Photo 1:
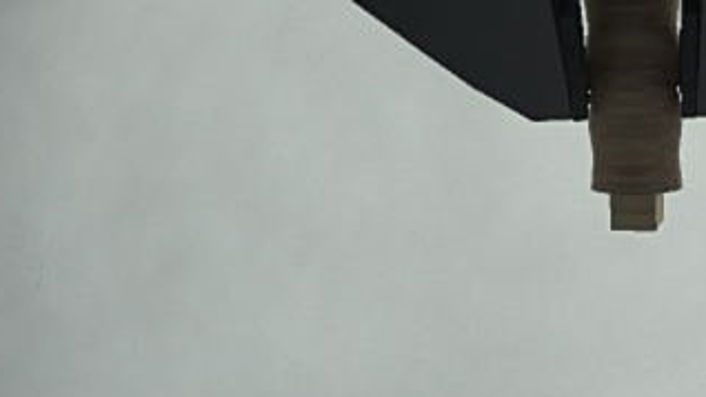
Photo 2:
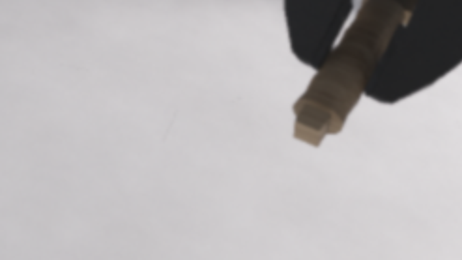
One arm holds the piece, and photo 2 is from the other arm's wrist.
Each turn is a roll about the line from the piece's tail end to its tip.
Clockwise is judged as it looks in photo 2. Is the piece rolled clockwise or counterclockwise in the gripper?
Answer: counterclockwise
